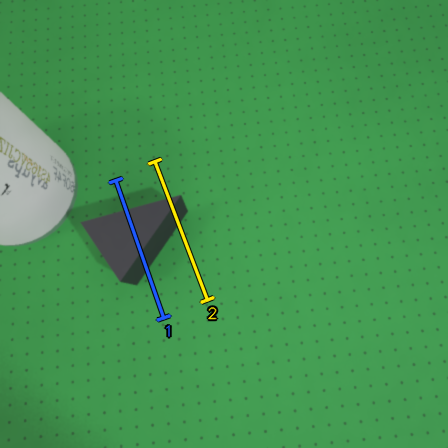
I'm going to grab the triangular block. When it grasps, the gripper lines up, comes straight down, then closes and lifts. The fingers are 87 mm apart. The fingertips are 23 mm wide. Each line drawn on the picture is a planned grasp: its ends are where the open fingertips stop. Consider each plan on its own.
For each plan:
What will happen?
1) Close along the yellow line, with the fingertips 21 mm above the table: It's held firmly, and lifts cleanly.
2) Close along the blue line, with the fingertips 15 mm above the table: It's held firmly, and lifts cleanly.
